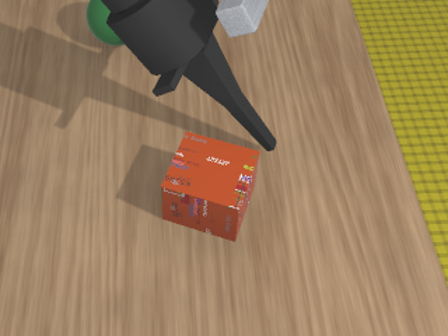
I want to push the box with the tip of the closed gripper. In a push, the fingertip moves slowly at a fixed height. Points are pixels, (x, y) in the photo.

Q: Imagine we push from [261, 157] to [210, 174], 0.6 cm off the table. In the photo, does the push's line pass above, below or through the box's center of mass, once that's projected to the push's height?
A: Above it

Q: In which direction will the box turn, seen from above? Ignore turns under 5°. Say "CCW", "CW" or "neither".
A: CCW
